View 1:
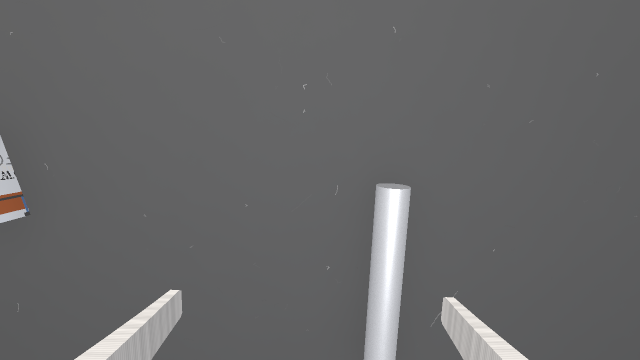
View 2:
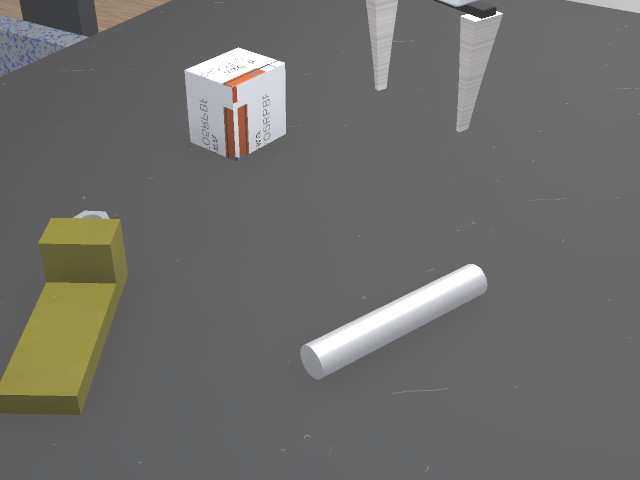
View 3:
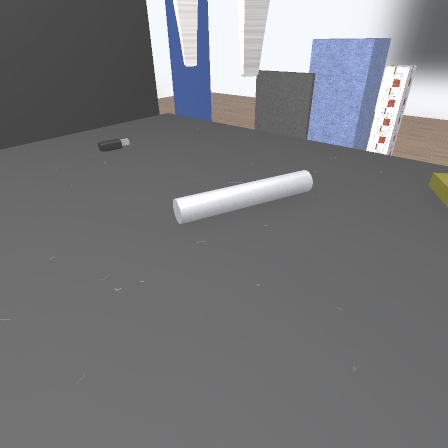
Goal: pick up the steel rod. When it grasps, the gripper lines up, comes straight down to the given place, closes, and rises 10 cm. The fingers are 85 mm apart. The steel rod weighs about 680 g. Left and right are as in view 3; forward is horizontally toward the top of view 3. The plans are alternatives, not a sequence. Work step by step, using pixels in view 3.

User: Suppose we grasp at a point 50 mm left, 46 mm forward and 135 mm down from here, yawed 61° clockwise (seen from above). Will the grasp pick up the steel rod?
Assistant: Open fingertips: [139, 233] and [197, 198]
Their height above the table: 9 mm
Way in: clear.
The fingers overlap it by 16 mm from their tips.
They only catch its edge, so the first finger pushes it aside.
Answer: No

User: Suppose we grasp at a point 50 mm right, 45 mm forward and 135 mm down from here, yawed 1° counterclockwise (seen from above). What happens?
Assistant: Open fingertips: [247, 197] and [296, 234]
Their height above the table: 9 mm
Way in: a finger hits the steel rod at [244, 184].
Answer: A finger hits the steel rod on the way in.

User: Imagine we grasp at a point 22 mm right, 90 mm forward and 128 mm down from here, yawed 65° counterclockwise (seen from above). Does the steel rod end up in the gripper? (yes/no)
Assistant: Open fingertips: [202, 190] and [277, 188]
Their height above the table: 16 mm
Way in: a finger hits the steel rod at [277, 179].
Answer: no
